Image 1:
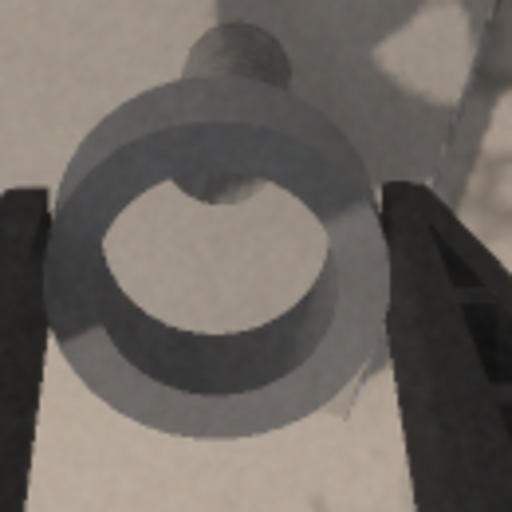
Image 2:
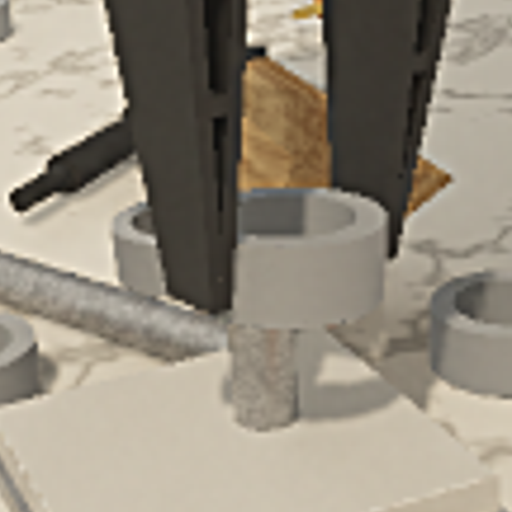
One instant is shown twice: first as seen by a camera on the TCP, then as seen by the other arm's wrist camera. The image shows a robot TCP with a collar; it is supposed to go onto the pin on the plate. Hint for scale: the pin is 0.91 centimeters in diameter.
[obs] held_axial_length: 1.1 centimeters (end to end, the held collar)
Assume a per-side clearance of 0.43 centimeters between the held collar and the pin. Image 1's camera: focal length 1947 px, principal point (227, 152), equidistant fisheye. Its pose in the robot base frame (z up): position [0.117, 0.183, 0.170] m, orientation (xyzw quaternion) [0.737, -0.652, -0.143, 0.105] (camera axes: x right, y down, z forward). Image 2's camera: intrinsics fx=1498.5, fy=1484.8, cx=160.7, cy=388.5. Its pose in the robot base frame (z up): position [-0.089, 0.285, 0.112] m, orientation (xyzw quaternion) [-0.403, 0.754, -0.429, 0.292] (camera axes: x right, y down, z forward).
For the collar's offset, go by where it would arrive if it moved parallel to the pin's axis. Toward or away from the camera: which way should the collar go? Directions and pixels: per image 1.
Toward the camera
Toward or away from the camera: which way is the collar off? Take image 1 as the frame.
Away from the camera
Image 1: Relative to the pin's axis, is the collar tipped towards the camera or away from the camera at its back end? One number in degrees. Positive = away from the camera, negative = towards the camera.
-1
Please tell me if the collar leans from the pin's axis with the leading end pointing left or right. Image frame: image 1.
left
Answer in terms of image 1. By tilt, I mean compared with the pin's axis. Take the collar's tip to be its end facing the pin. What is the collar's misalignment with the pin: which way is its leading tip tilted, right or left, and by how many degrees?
Left, 5 degrees
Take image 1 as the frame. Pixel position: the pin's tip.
(220, 149)
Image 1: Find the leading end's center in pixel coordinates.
(215, 230)
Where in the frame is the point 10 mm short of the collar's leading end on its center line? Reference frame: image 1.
(216, 281)
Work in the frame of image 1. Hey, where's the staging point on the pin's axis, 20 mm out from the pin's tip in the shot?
(197, 251)
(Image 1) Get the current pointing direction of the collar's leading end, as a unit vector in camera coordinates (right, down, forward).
[-0.01, -0.34, 0.94]
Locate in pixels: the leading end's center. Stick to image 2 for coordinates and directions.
(286, 294)
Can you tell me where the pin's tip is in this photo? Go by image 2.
(257, 289)
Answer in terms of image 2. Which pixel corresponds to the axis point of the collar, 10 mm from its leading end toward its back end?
(286, 221)
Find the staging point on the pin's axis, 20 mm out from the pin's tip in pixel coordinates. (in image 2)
(247, 146)
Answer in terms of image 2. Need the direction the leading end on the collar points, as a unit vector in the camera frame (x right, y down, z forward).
[0.03, 0.91, 0.41]
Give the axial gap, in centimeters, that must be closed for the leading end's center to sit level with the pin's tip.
0.12 cm
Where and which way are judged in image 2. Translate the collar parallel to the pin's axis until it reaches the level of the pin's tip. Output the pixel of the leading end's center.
(287, 302)
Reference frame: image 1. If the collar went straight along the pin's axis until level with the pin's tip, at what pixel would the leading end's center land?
(217, 224)
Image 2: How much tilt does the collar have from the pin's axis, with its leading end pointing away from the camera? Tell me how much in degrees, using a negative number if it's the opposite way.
-3
